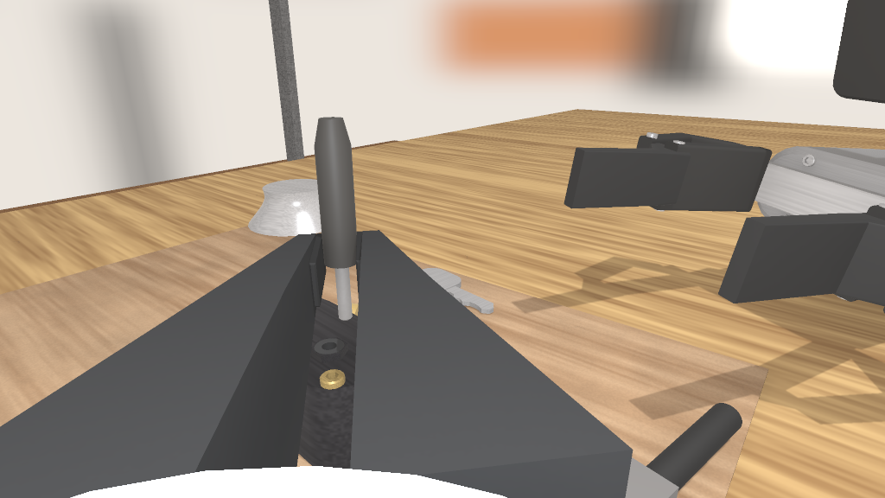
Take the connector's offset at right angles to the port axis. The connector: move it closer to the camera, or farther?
Closer
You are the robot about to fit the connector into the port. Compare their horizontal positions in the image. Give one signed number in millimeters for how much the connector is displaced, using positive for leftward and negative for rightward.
-5 mm
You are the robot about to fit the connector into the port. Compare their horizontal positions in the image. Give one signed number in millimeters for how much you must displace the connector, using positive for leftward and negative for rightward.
+5 mm
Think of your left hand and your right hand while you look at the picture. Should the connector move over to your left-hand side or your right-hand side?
It should move over to the left-hand side.
